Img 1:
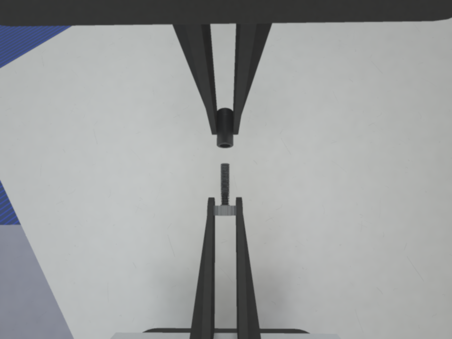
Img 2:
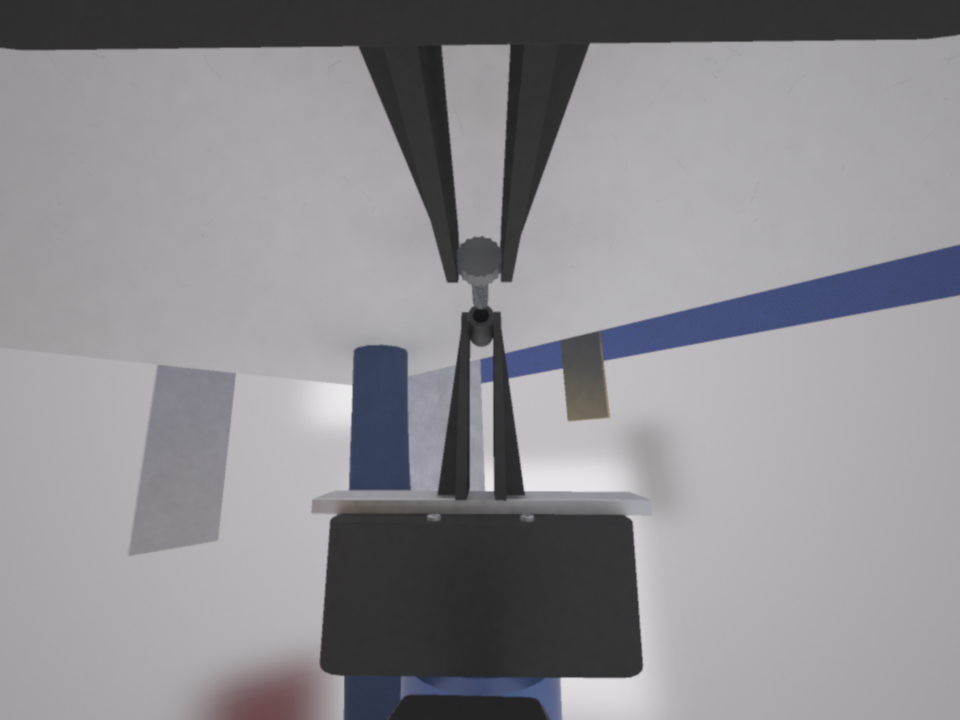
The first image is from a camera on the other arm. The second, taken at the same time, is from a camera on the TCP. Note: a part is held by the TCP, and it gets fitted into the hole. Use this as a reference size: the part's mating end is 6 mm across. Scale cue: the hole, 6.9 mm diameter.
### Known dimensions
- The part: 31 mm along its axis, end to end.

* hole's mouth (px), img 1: [225, 145]
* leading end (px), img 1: [225, 164]
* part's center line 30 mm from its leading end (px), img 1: [225, 213]
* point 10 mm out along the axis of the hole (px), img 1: [225, 160]
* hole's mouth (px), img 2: [480, 315]
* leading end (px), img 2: [480, 302]
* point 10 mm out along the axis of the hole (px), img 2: [480, 304]
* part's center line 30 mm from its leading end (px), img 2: [479, 258]
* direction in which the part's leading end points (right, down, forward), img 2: [0.01, 0.30, 0.95]
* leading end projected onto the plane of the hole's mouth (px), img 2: [480, 315]
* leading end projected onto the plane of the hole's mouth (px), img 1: [225, 145]
